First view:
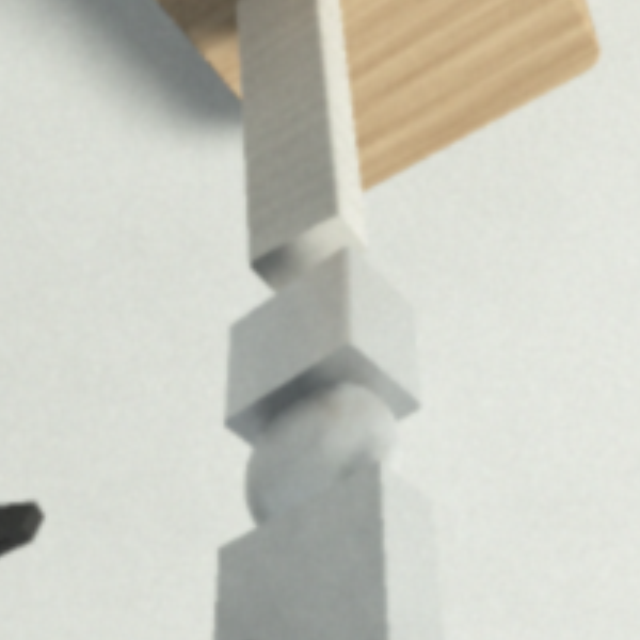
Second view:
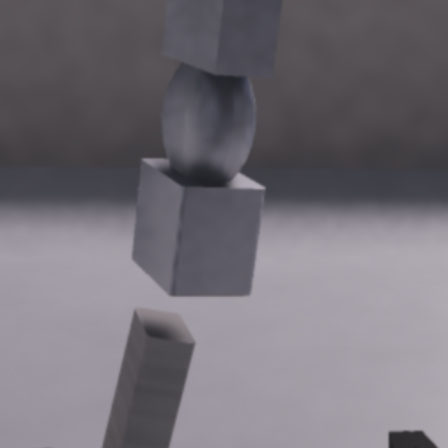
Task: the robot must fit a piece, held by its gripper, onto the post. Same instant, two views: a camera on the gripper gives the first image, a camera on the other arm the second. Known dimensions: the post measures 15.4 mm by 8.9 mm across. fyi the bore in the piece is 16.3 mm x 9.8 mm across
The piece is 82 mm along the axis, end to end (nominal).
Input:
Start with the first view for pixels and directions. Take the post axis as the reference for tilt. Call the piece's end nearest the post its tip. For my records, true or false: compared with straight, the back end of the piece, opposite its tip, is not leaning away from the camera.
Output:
True

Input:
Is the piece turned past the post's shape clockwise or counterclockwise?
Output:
counterclockwise

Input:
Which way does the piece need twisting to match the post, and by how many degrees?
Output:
Clockwise, 8.6°

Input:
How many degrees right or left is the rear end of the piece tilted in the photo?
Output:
3.0° left.

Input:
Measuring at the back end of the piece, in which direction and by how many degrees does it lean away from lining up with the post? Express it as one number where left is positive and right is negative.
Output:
+3.0°

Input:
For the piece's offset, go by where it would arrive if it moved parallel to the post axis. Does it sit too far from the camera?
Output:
Yes.

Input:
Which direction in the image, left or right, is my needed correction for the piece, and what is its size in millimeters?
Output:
Left, 1.0 mm
